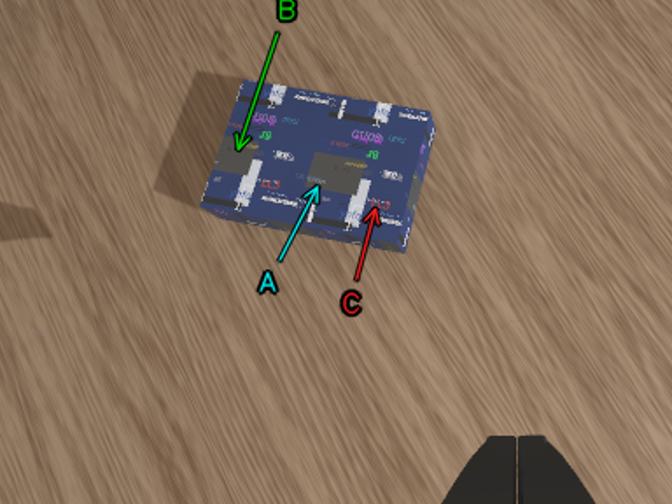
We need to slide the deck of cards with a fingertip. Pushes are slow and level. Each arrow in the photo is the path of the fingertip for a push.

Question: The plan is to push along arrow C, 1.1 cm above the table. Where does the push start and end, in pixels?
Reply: From (356, 279) to (375, 209)

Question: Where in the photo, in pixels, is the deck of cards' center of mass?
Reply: (323, 166)

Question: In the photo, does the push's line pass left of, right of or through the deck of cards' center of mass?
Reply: Right of it

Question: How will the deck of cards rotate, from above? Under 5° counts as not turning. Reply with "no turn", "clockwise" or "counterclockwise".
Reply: counterclockwise
